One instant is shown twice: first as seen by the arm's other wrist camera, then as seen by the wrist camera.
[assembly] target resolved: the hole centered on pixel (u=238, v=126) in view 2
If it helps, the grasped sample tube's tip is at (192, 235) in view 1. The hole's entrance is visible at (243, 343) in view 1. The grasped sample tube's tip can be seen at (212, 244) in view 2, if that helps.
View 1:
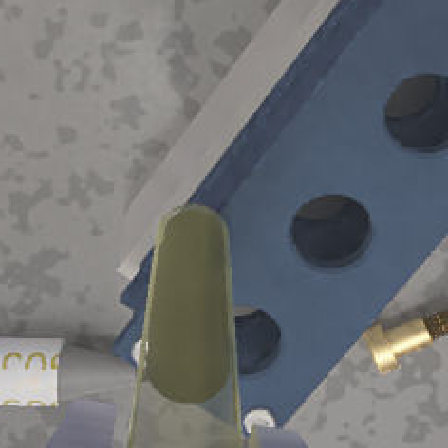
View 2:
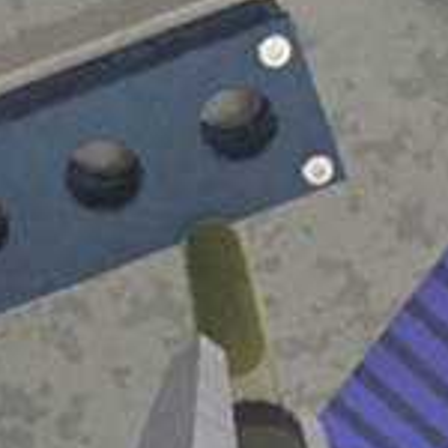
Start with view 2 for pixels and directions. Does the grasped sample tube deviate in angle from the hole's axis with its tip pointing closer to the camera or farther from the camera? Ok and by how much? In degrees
2 deg closer

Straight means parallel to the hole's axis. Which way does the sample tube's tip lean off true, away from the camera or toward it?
Toward

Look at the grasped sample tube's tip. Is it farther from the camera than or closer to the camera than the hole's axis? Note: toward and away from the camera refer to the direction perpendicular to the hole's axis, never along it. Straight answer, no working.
farther

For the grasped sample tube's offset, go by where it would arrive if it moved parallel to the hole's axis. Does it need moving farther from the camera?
No.

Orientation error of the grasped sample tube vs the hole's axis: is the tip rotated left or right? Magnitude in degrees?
1 deg right
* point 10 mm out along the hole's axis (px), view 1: (246, 377)
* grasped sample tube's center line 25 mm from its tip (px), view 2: (224, 307)
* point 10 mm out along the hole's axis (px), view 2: (244, 143)
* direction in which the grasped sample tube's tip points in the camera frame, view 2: [-0.14, -0.39, 0.91]
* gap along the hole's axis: 1.5 mm
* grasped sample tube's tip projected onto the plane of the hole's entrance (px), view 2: (212, 241)
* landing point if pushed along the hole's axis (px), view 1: (192, 231)

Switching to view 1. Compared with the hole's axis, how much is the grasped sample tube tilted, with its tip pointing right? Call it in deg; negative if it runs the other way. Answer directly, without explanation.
1

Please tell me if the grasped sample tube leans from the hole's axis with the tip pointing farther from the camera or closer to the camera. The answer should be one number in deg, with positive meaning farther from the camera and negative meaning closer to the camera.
2
